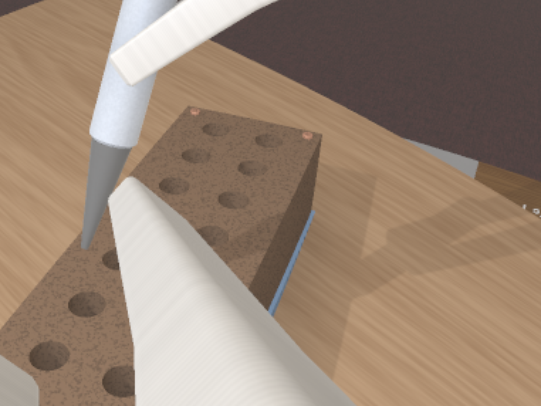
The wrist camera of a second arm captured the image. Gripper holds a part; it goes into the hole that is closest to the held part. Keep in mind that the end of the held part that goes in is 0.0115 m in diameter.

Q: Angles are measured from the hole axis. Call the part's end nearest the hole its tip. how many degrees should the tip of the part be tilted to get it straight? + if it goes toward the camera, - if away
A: -12°

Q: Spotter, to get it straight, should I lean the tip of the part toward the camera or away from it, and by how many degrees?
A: Away from the camera, 12°

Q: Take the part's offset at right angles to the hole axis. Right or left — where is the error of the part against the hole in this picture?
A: Right

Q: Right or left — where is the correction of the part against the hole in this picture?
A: Left

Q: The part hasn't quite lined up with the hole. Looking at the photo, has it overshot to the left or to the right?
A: It has overshot to the right.

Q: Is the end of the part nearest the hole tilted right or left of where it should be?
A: left

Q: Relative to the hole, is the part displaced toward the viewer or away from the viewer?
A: Toward the viewer
